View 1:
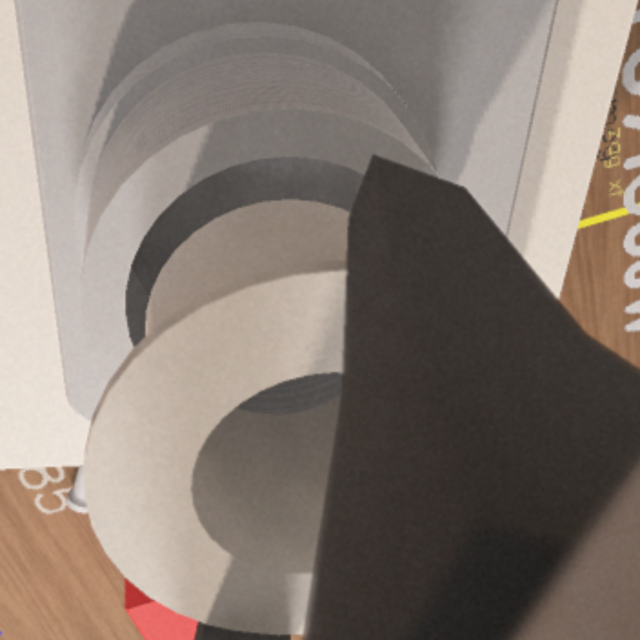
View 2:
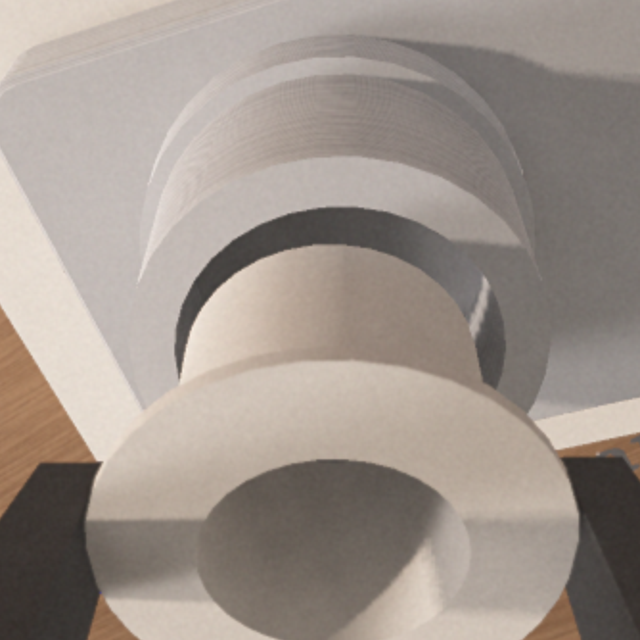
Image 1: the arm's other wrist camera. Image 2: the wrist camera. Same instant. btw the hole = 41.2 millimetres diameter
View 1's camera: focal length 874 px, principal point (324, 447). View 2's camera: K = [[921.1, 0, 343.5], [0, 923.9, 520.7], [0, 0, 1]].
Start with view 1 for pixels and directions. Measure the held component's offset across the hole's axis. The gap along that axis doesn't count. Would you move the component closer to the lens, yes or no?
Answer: Yes
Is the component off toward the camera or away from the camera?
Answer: away from the camera
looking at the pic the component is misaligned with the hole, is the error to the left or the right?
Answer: to the left
